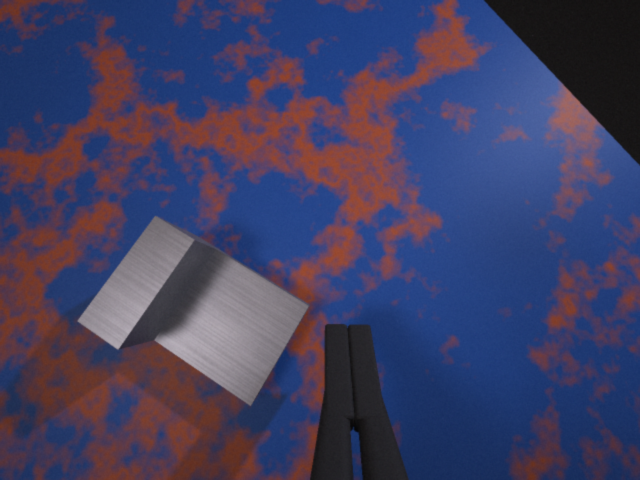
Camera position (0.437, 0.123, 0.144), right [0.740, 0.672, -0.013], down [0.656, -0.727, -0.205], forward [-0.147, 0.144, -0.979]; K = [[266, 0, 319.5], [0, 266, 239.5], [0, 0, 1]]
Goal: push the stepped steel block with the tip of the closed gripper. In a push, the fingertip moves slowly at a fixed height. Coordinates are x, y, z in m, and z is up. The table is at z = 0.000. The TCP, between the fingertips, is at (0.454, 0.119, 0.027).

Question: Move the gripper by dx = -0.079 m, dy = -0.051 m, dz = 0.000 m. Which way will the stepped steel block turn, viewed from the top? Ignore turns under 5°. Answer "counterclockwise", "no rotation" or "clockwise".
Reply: no rotation
